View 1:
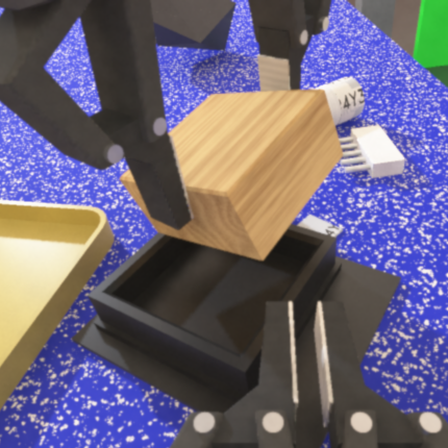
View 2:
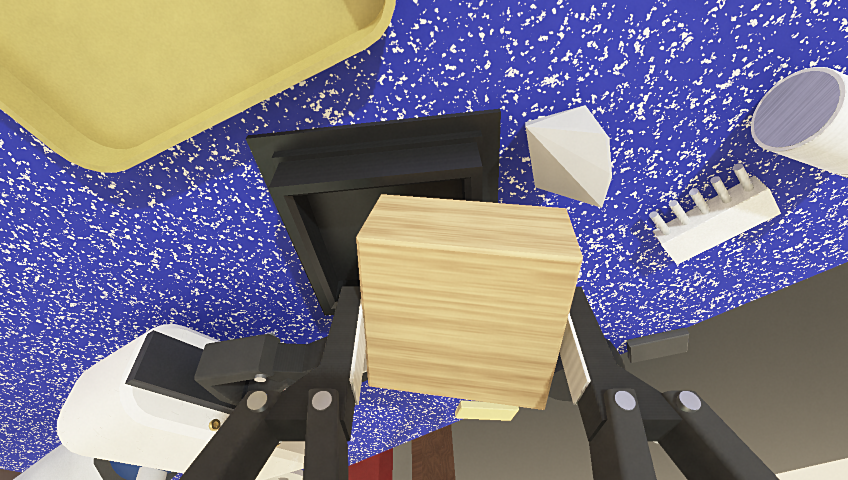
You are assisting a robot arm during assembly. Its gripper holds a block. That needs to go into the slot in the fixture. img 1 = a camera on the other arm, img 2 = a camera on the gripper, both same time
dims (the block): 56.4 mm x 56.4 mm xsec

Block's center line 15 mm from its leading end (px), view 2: [462, 302]
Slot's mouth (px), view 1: [217, 265]
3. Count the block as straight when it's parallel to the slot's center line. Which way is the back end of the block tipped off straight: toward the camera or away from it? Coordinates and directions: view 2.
The back end is tipped toward the camera.
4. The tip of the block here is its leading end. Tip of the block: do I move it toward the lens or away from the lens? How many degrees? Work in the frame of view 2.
Toward the lens, 13°
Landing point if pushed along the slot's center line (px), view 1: [252, 224]
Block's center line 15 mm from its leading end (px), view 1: [233, 165]
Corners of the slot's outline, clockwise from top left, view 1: [109, 290], [201, 205], [317, 241], [239, 350]
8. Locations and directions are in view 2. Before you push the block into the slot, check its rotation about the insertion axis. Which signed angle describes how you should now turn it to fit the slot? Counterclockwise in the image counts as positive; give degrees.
+6°
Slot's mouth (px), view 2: [390, 252]
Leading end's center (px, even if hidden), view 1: [248, 196]
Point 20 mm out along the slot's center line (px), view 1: [208, 224]
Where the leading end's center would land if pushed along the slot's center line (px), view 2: [461, 245]
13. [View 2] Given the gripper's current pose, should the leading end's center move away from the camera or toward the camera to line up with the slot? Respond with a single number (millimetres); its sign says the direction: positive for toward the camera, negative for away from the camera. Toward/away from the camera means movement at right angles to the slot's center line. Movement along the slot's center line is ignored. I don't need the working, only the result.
-2.2
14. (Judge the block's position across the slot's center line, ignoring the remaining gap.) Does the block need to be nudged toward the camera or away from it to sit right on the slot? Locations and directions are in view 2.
Away from it
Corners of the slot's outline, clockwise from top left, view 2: [291, 199], [464, 182], [468, 294], [334, 305]
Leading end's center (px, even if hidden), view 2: [465, 274]
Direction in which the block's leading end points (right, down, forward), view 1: [0.36, 0.68, 0.64]
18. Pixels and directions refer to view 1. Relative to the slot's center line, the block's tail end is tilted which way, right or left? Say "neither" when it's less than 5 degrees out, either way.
Left
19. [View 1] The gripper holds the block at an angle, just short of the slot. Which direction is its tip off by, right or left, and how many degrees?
Right, 17 degrees
